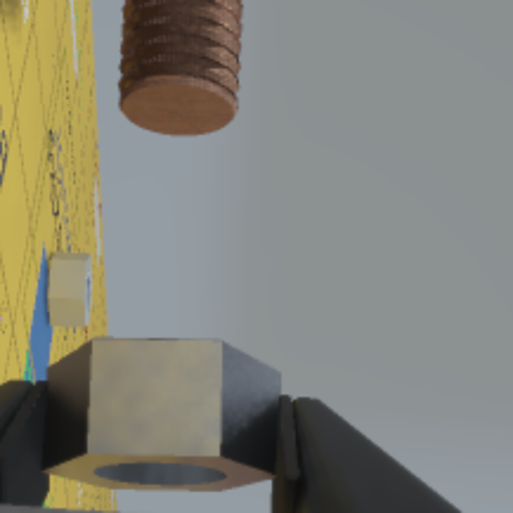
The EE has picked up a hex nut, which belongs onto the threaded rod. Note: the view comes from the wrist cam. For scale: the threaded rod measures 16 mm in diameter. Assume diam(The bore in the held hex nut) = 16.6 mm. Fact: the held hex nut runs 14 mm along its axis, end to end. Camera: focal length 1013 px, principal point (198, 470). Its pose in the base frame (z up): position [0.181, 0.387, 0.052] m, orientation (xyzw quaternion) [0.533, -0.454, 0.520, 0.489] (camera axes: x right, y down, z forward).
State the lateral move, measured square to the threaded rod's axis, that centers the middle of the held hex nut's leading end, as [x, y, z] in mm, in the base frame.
[0.0, 0.0, 0.1]

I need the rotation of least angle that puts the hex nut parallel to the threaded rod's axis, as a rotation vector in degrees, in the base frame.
[0, -1, 4]

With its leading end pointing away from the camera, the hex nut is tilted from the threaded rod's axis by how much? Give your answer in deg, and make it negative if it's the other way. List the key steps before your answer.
If it were straight, the hex nut would be seen about 78° from end-on
It's seen about 74° from end-on
Its rear end leans 78 - 74 = 4° toward the camera, so its leading end points away from the camera
Answer: 4

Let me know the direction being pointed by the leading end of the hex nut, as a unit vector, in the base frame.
[1.00, -0.06, -0.02]
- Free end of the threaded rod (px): (177, 111)
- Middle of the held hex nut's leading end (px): (163, 368)
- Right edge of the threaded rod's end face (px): (233, 115)
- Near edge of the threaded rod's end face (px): (179, 84)
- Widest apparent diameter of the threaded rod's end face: 111 px
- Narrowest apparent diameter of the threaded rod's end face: 51 px
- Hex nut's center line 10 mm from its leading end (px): (160, 446)
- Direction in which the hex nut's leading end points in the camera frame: [0.02, -0.98, 0.17]
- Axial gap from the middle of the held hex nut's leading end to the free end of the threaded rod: 33.9 mm
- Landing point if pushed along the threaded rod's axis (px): (176, 111)
